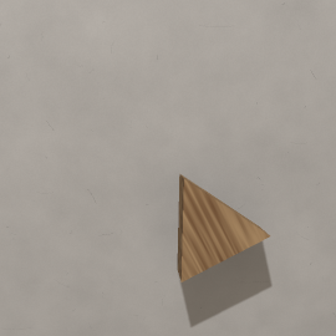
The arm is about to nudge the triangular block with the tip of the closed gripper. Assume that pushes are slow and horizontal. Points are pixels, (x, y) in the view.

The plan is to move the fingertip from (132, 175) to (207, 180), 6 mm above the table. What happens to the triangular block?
It slides, and turns clockwise by about 35° (seen from above).

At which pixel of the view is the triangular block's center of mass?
(208, 228)

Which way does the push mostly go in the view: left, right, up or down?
right
